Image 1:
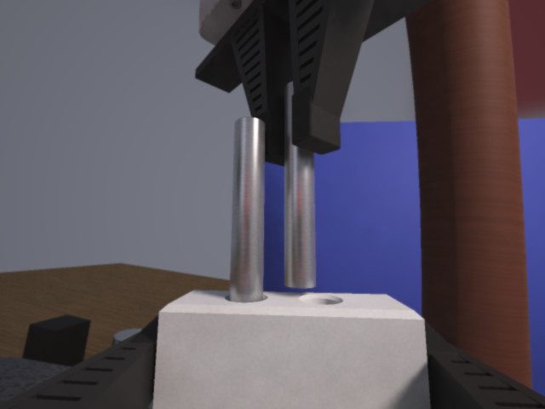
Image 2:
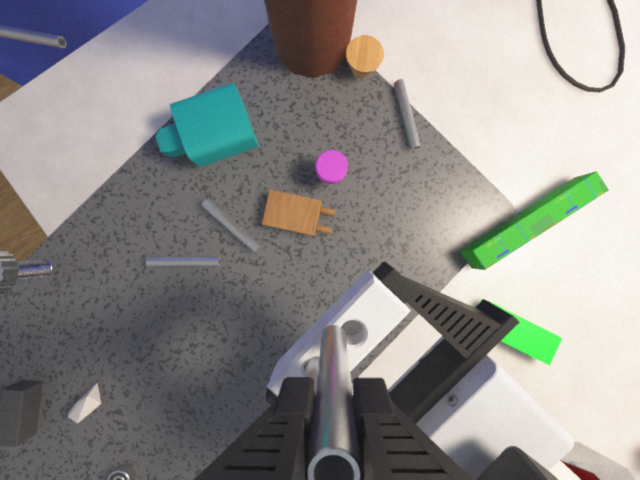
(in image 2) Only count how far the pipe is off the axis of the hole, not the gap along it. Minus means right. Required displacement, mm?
-8 mm
